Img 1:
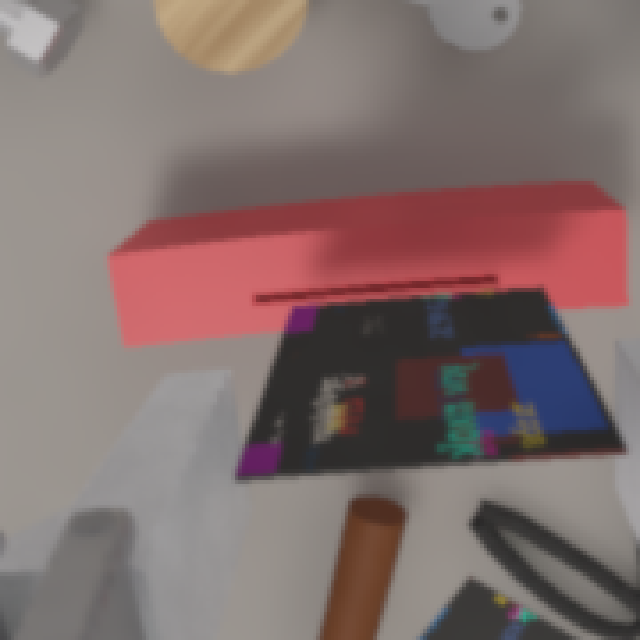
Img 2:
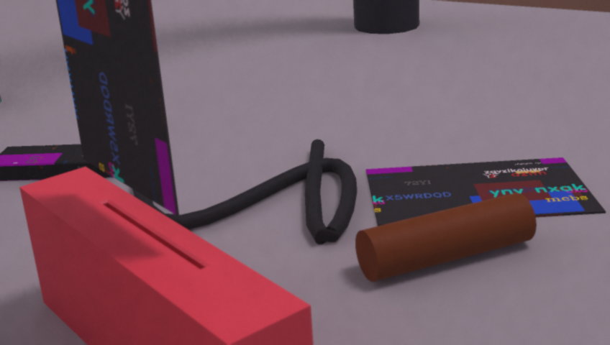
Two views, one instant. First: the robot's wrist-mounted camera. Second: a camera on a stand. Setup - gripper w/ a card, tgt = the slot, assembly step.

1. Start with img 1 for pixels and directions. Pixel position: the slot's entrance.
(375, 288)
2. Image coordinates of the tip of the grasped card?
(417, 297)
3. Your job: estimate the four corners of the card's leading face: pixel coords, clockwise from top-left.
(298, 305), (536, 286), (536, 290), (299, 309)
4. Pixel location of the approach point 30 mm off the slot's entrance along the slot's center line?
(373, 327)
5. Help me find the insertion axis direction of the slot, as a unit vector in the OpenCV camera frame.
[0.09, -0.48, 0.87]
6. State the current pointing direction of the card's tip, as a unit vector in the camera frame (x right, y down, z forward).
[0.09, -0.48, 0.87]
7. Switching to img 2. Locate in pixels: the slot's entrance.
(149, 231)
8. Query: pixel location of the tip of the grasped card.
(127, 185)
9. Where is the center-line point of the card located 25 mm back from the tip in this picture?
(114, 98)
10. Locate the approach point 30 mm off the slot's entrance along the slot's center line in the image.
(134, 128)
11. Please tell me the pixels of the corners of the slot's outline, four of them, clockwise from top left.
(103, 202), (108, 201), (204, 264), (199, 266)
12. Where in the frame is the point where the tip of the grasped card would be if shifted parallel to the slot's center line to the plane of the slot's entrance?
(132, 220)
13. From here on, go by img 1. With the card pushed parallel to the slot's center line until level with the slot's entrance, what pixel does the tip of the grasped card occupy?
(416, 284)
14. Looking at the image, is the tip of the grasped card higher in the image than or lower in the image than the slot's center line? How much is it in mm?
1.4 mm higher
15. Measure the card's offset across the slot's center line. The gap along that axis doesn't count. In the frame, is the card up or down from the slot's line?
It's up from the line in the frame.
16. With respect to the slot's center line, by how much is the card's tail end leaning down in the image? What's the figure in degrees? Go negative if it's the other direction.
0.0
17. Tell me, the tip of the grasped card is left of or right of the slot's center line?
Right
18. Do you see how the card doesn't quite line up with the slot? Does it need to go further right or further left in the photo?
It needs to go further left.
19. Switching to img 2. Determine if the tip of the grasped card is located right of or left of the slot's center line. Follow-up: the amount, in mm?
4.1 mm left
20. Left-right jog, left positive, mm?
-4.1 mm
